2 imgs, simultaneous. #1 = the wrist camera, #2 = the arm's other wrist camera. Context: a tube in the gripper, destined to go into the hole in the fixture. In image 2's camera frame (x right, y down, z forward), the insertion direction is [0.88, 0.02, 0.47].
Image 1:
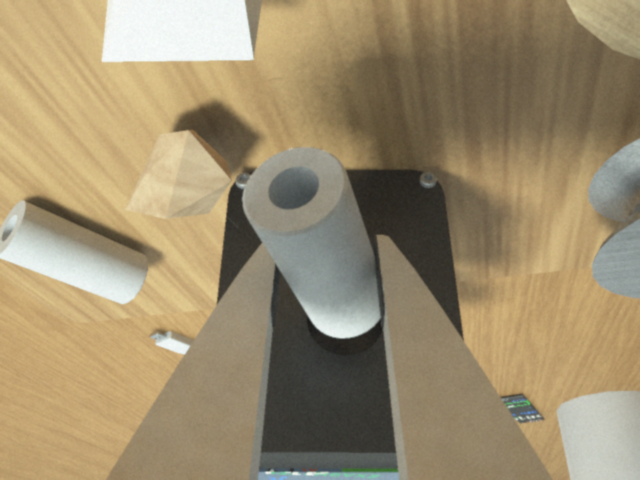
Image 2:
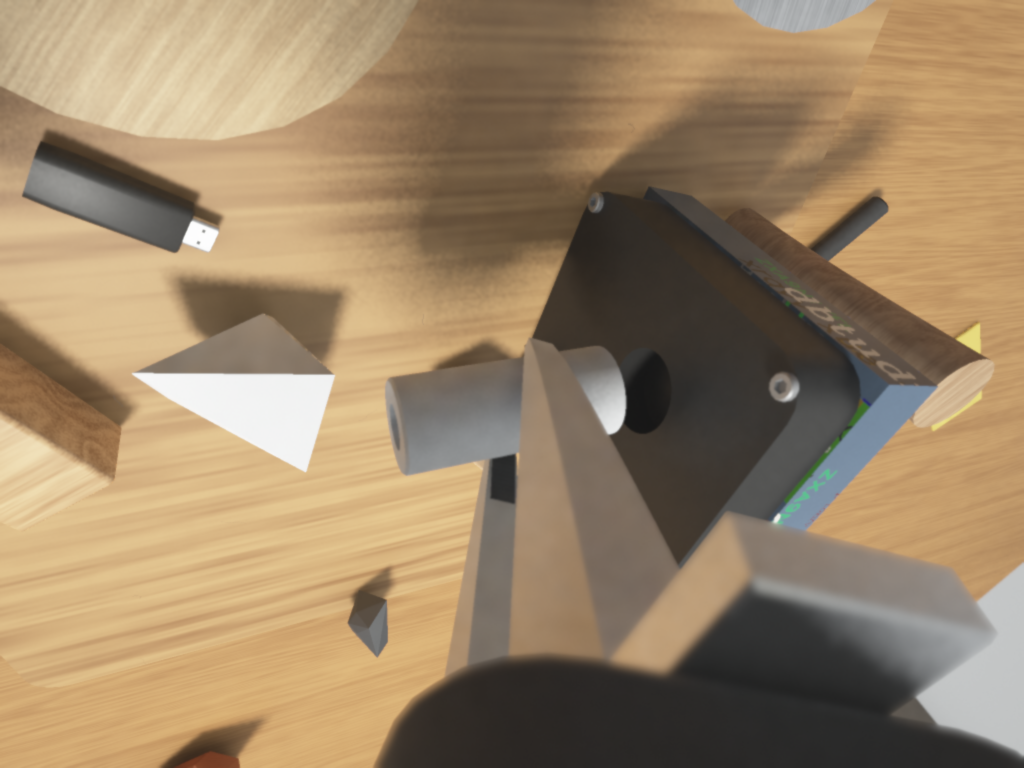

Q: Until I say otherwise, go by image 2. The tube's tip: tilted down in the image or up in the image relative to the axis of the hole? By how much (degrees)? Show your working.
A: Tip at [602, 389]
50 mm back along its center line: [422, 422]
If it were straight, that would be at [428, 386]
The difference has a component of 36.8 px down in the image
At about 4.17 px/mm, that's 36.8 / 4.17 = 8.8 mm
Its tail end leans asin(8.8 / 50) = 10° that way, so its tip points up in the image
So: 10 degrees up
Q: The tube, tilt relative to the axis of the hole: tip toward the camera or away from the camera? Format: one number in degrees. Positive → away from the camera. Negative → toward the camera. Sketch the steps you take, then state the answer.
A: If it were straight, the tube would be seen about 54° from end-on
It's seen about 63° from end-on
Its tail end leans 63 - 54 = 9° away from the camera, so its tip points toward the camera
So: -9
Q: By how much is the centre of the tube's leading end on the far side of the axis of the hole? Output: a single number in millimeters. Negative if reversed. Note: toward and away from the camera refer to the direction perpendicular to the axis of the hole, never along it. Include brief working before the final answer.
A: Image 2: tip at [602, 389], hole at [641, 390]
Image 1: tip at [346, 299], hole at [345, 319]
Let g be the gap along the axis, d the offset away from image 2's camera, and s the offset downward in image 2
s ≈ -0.1 mm
In image 2 it looks 10.4 mm out along the axis: 0.77 g + 0.64 d = 10.4
In image 1 it looks 0.0 mm across the axis (right is positive): -0.69 d - 0.73 s = 0.0
Solving: g = 13.4 mm, d = 0.1 mm
So: +0.1
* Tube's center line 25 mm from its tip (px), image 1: [327, 258]
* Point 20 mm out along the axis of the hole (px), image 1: [346, 290]
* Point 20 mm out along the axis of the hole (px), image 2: [582, 389]
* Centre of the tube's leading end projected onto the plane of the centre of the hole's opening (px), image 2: [641, 390]
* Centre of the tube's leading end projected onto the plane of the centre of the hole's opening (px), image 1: [345, 318]
